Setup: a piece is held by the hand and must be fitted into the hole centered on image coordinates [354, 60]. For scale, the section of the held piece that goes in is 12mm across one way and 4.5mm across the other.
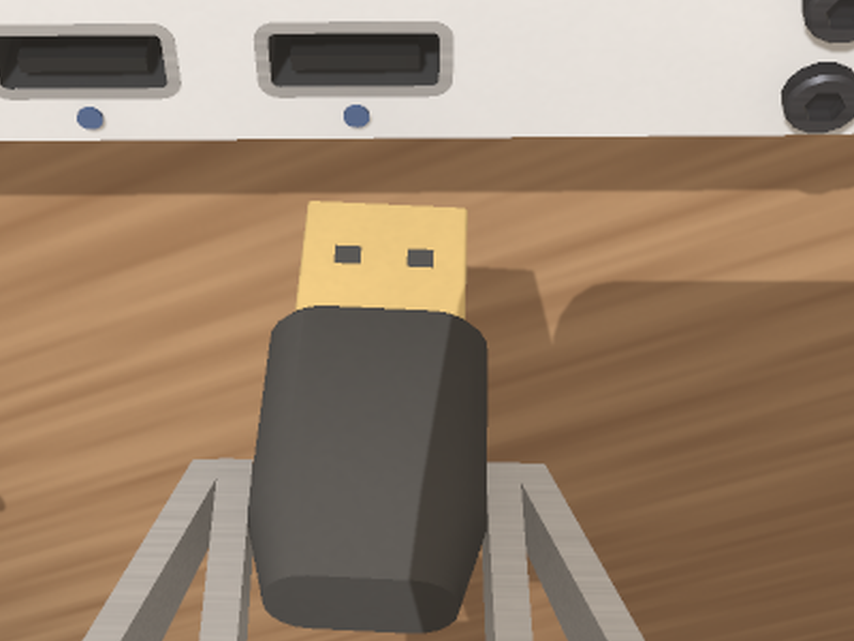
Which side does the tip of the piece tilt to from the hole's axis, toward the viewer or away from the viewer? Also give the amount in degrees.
1 degree away
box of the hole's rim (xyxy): [267, 32, 439, 87]
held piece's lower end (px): (387, 223)
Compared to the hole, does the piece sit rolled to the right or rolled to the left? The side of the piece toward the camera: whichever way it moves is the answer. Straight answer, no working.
right
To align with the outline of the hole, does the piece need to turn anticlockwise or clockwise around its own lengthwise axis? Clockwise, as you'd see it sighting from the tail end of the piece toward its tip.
anticlockwise
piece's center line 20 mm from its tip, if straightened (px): (385, 434)
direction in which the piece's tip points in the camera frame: [0.04, -0.72, 0.69]
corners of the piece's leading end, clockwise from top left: (308, 198), (467, 206), (464, 248), (309, 240)
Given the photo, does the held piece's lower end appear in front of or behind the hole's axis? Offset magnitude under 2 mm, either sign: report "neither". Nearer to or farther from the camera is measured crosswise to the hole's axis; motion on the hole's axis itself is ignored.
behind
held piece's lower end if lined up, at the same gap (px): (352, 120)
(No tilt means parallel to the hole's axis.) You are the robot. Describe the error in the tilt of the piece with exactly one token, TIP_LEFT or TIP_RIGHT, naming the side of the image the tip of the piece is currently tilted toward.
TIP_RIGHT
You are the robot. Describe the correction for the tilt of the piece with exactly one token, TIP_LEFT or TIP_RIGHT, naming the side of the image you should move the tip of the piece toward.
TIP_LEFT
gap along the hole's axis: 6.7 mm
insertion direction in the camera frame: [0.00, -0.74, 0.68]
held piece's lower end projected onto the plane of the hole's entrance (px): (387, 163)
